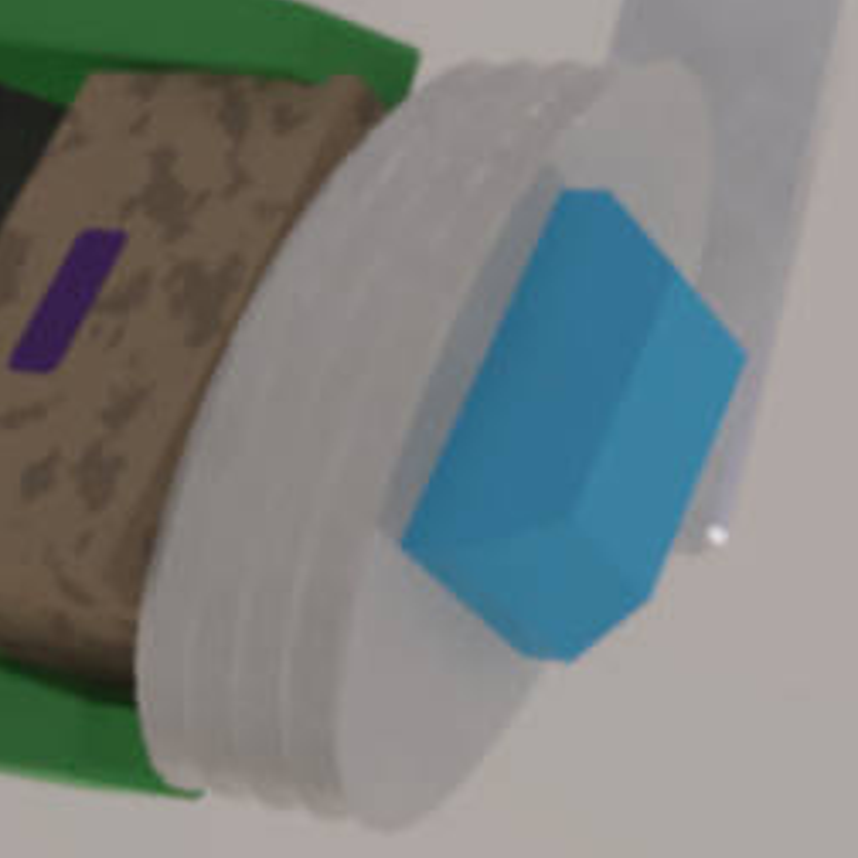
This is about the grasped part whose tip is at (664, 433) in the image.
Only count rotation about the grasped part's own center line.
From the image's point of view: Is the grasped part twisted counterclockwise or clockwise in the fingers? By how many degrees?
Clockwise, 19 deg
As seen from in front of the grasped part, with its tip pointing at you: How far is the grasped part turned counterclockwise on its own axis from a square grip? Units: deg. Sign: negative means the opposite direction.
-19
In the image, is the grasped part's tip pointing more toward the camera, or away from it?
Toward
